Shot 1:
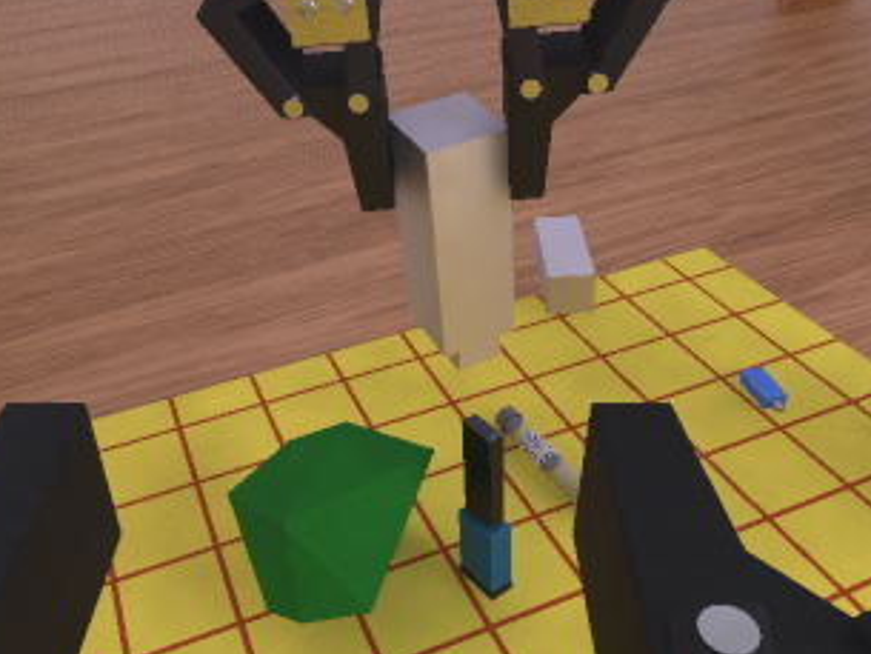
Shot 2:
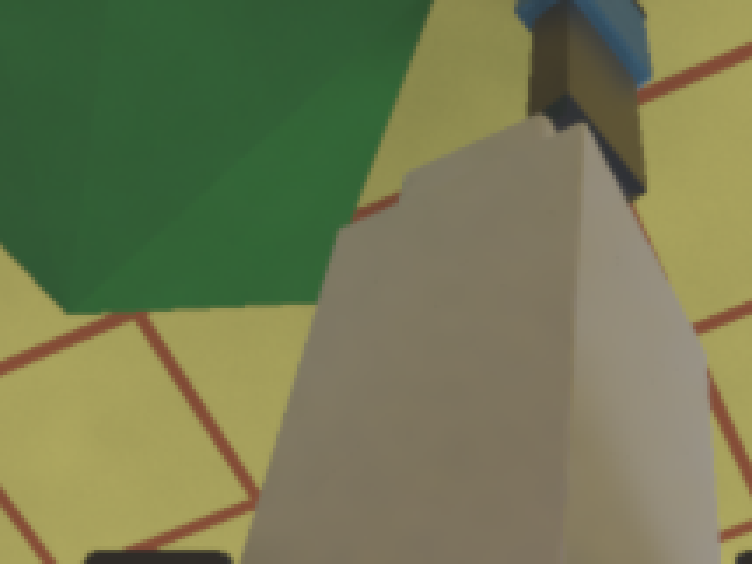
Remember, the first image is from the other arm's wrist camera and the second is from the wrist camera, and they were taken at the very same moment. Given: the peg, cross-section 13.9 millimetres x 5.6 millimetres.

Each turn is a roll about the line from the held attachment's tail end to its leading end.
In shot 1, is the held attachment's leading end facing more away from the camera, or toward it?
away

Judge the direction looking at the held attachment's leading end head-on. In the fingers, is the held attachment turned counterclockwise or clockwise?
clockwise
